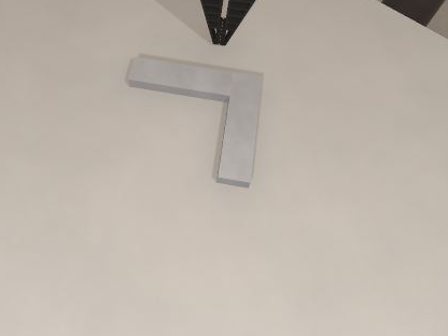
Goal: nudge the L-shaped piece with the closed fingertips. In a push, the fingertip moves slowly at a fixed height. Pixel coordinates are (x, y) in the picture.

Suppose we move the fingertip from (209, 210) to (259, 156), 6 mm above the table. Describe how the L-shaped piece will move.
It slides, and turns counterclockwise by about 20° (seen from above).
